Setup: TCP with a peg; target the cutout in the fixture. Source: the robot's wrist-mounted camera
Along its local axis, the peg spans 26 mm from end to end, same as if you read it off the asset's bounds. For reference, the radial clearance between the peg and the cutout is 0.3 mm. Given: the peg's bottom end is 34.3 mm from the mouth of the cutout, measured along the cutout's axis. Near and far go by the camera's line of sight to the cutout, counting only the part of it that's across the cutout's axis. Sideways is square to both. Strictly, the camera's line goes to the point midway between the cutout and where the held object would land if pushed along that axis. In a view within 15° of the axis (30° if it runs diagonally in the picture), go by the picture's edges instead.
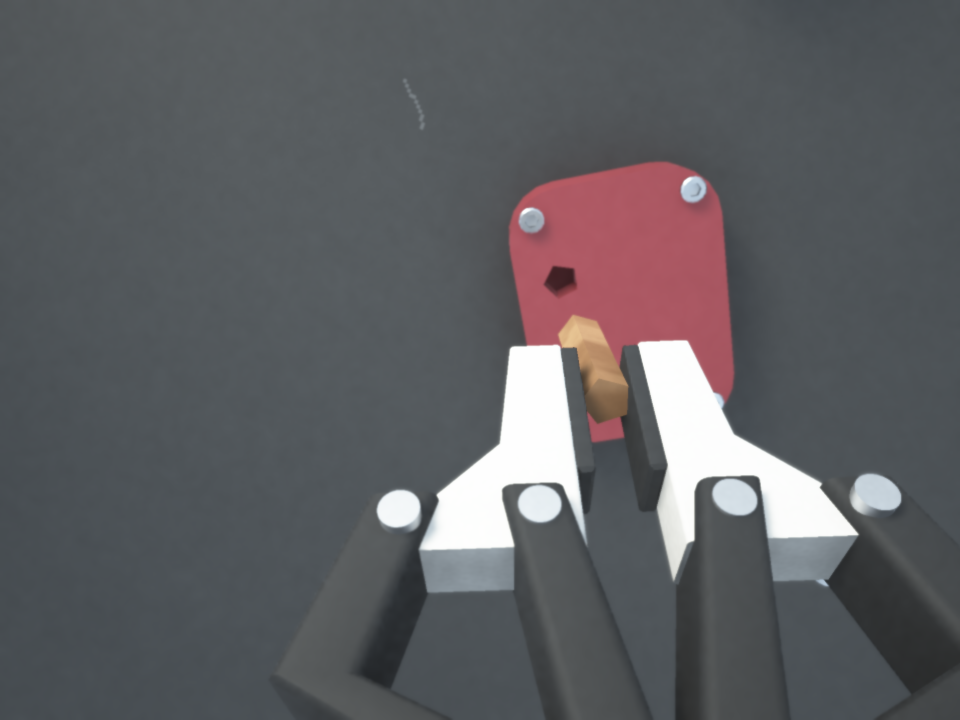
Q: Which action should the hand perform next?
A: Turn the peg 9° anticlockwise, as seen from its tail end. Then slide it straight in.
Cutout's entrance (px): [561, 281]
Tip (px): [579, 333]
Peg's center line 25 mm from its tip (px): [604, 397]
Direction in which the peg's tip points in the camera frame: [0.00, -0.38, 0.93]
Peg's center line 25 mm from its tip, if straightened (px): [599, 393]
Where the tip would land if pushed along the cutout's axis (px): [562, 282]
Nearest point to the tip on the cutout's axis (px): [578, 332]
